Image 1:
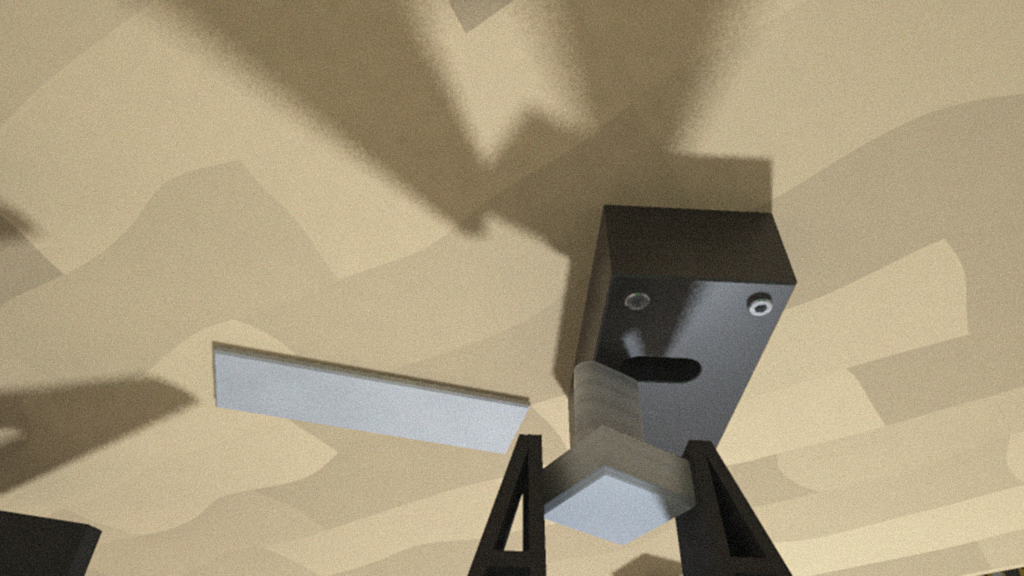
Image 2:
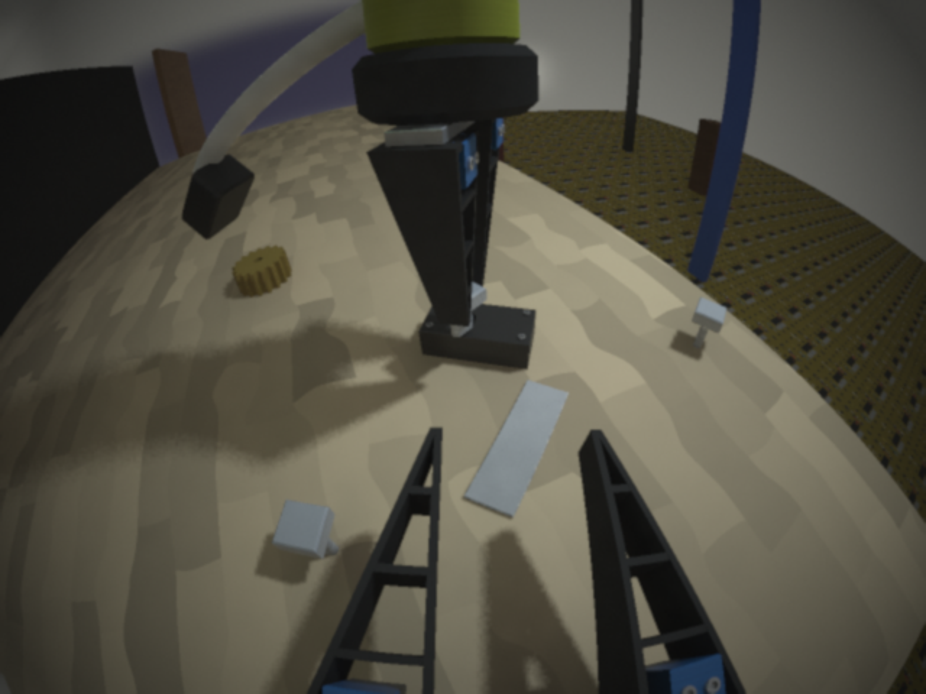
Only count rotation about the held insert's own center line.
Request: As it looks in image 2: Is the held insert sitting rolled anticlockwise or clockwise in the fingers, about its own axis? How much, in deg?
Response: Clockwise, 30°
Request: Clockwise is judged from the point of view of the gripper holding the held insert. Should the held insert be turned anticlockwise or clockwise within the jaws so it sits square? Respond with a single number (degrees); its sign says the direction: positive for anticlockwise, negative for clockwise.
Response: +30
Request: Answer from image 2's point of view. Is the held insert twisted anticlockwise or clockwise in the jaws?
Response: Clockwise
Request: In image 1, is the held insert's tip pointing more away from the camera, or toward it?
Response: Away
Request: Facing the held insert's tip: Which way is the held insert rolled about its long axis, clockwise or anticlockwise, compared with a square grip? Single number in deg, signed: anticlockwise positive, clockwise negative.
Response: +30
